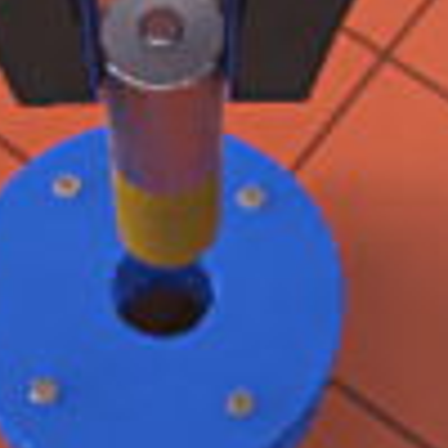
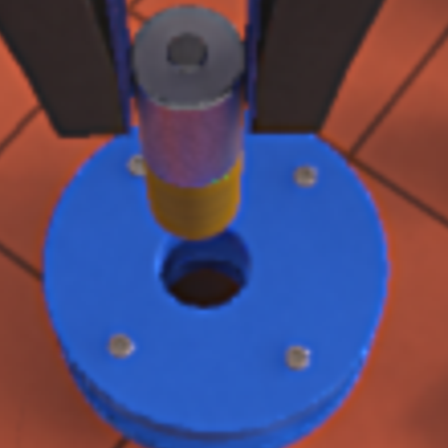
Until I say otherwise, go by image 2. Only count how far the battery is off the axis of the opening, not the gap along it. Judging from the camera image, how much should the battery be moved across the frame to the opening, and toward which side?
1 mm toward the right

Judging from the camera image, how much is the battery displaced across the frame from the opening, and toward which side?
1 mm toward the left

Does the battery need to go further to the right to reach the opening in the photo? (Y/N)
Y

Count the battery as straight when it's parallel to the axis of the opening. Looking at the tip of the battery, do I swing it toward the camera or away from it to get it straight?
Toward

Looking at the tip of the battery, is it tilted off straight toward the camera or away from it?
Away

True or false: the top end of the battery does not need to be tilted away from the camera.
False
